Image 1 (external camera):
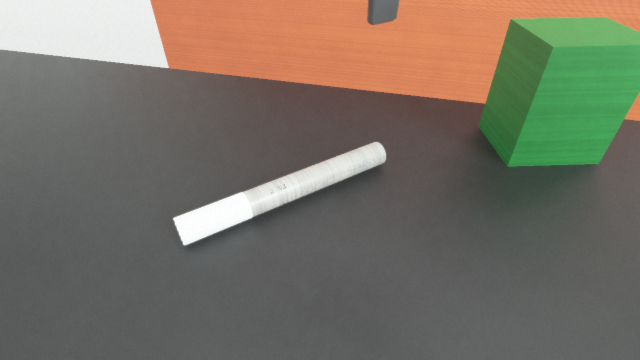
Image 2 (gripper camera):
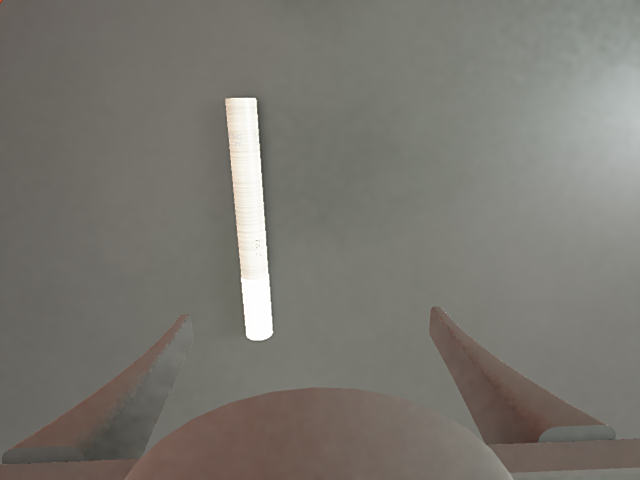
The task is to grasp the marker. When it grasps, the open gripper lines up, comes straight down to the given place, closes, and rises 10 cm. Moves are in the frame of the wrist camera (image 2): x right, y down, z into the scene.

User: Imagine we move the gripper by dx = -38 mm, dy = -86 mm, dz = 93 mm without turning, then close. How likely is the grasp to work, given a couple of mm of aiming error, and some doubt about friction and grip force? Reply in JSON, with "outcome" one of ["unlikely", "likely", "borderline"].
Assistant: {"outcome": "likely"}

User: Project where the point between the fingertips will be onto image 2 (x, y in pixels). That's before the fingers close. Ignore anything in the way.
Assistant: (245, 127)

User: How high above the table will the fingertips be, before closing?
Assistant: 7 mm
